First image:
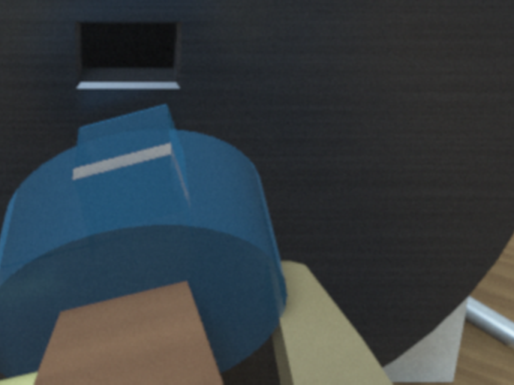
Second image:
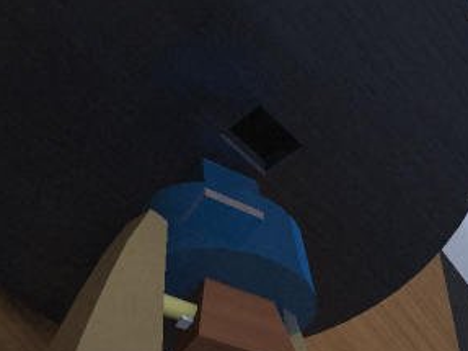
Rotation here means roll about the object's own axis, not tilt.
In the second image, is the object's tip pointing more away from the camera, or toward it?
away
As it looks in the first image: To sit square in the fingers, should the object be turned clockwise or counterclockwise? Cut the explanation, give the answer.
clockwise
